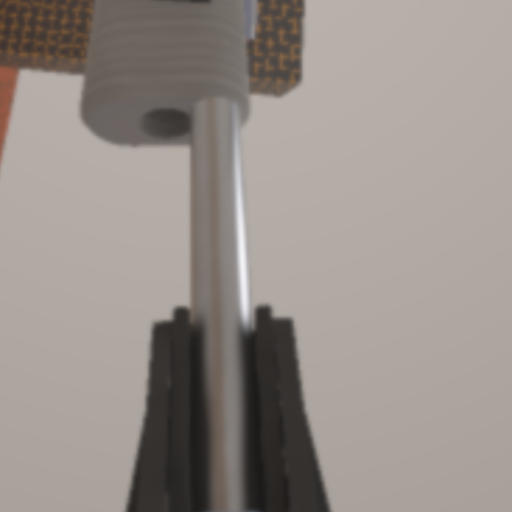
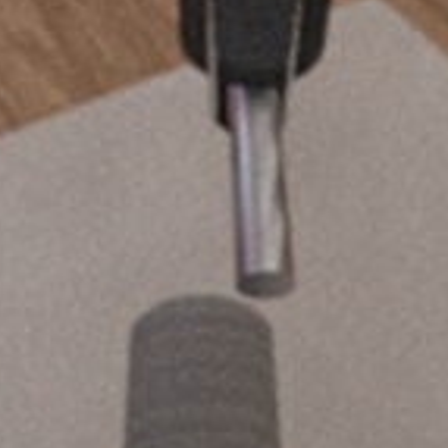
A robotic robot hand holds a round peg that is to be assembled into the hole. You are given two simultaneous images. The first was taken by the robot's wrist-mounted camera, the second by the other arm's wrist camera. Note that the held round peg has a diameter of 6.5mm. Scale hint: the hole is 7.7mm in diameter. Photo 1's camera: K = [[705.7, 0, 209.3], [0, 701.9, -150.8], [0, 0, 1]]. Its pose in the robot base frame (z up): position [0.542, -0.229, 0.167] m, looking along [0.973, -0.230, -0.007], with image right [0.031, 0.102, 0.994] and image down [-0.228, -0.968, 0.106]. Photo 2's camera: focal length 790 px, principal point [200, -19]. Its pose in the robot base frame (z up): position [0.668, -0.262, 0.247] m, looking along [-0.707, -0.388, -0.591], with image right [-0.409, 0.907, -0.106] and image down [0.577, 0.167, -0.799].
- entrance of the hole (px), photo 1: [166, 123]
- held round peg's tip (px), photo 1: [214, 111]
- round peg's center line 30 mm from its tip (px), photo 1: [224, 391]
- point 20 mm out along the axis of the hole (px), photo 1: [160, 280]
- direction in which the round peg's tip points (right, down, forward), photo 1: [-0.03, -0.61, 0.79]
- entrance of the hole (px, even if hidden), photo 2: [200, 340]
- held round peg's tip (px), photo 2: [265, 285]
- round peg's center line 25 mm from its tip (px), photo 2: [253, 101]
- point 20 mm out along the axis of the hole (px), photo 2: [199, 184]
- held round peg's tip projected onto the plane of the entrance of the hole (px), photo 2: [267, 310]
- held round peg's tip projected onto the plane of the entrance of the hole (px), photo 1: [214, 93]
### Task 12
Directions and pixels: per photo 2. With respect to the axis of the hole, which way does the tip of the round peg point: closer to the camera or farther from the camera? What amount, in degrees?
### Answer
farther, 0.6°
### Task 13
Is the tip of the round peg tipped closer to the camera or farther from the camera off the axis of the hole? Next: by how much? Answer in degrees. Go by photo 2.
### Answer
farther, 0.6°
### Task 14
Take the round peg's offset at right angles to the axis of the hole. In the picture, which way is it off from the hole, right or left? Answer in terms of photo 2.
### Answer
right
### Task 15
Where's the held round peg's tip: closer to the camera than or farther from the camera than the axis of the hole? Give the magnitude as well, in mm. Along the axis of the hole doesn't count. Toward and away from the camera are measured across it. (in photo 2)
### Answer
closer, 6.5 mm
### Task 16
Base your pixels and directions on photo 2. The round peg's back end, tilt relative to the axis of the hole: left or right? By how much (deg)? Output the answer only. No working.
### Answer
right, 0.3°
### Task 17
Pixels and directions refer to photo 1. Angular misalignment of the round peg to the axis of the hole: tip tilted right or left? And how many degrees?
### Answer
left, 0.6°
